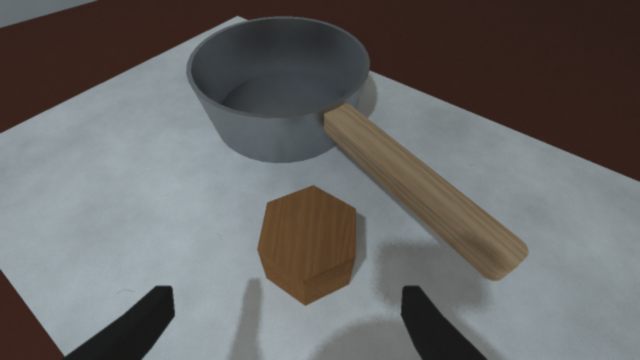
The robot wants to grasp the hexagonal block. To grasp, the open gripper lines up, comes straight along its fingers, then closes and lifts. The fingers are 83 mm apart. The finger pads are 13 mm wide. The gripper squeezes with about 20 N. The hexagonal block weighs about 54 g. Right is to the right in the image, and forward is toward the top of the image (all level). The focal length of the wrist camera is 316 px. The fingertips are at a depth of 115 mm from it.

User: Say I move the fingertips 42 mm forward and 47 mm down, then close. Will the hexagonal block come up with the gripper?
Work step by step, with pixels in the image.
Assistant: Open fingertips: (224, 252) and (371, 252)
Their height above the table: 25 mm
Way in: clear.
The fingers overlap it by 26 mm from their tips.
Width at the pads: 51 mm
Once gripped, the pads press on it head-on.
Weight: about 54 g
Center of mass: (309, 244)
The pads can hold that.
Answer: Yes.
